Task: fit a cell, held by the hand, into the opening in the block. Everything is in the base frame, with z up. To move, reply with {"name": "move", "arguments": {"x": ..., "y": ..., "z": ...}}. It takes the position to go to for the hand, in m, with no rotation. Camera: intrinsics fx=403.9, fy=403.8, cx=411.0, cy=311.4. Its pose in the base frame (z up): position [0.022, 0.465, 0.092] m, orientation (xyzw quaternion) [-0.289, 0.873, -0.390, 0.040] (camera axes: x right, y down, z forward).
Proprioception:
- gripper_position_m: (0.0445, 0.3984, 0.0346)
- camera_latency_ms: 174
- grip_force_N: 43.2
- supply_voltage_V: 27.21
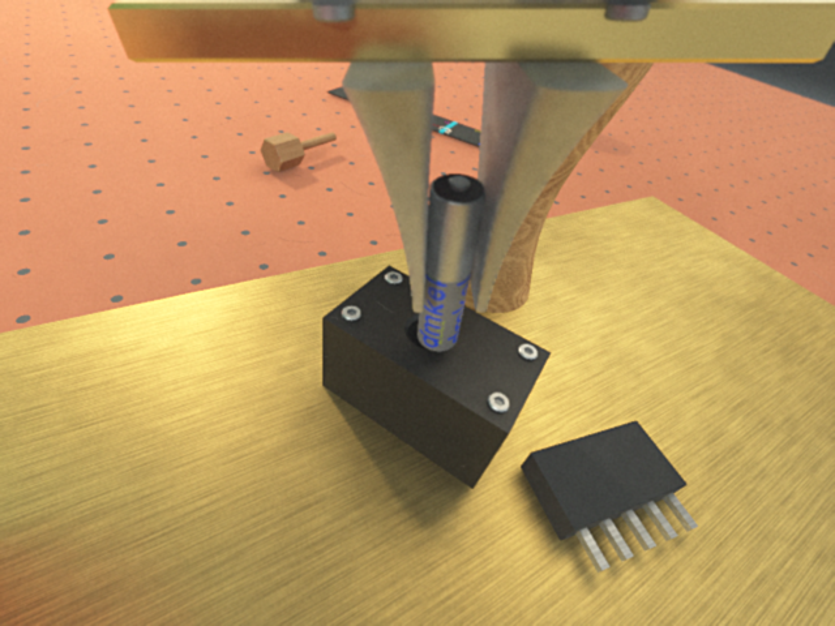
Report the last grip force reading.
43.2 N
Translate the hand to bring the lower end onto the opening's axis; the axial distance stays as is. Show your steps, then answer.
Now at (0.0445, 0.3984, 0.0346)
Move by (0.0036, -0.0028, 0.0000)
x: 0.0445 + 0.0036 = 0.0481
y: 0.3984 - 0.0028 = 0.3956
z: 0.0346 + 0.0000 = 0.0346
So: {"name": "move", "arguments": {"x": 0.0481, "y": 0.3956, "z": 0.0346}}
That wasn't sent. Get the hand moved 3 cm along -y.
{"name": "move", "arguments": {"x": 0.0445, "y": 0.3684, "z": 0.0346}}
